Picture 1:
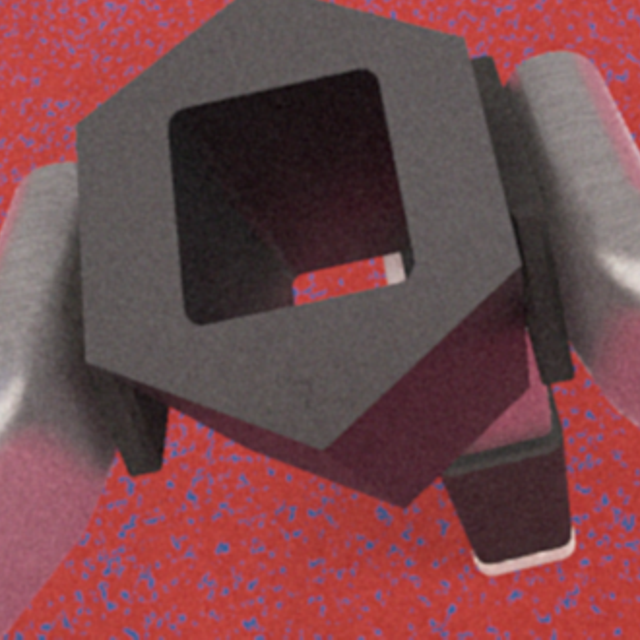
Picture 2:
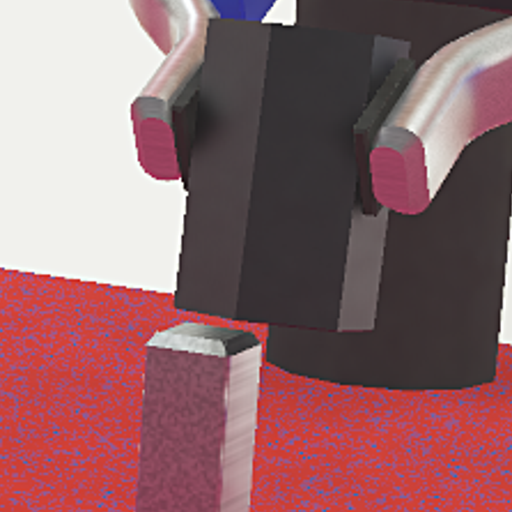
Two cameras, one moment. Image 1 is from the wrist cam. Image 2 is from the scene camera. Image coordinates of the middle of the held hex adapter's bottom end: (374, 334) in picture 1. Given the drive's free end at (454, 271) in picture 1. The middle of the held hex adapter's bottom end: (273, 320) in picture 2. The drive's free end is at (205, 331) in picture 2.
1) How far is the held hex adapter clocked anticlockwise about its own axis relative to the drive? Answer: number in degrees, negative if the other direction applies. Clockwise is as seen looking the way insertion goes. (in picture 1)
-1
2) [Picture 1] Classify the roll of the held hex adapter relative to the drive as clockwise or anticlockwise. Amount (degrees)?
1 degree clockwise
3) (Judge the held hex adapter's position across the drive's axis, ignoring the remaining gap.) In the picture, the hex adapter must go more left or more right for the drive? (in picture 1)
More right
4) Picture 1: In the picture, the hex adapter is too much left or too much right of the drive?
Too much left
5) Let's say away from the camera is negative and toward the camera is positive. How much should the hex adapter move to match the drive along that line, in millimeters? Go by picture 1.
-3.7 mm
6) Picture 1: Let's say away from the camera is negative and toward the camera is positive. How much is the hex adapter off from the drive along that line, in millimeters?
+3.7 mm
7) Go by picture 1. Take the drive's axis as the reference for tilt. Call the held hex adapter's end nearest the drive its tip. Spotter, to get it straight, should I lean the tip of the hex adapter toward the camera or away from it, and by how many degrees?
Toward the camera, 8°
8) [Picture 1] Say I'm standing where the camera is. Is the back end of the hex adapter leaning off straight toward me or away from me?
Toward
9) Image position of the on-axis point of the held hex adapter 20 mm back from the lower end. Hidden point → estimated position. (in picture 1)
(339, 277)
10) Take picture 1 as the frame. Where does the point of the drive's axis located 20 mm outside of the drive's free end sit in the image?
(429, 172)
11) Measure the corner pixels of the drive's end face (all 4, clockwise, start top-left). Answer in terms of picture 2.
(155, 332), (184, 320), (254, 331), (225, 342)
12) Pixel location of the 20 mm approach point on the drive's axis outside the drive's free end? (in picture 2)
(215, 187)
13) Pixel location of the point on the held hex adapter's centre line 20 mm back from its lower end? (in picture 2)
(291, 175)
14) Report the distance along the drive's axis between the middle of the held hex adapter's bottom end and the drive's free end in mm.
2.0 mm
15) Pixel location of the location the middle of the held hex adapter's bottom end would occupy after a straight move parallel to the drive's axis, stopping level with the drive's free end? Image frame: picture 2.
(272, 334)
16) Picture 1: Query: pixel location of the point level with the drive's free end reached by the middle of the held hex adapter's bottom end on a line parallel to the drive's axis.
(378, 342)
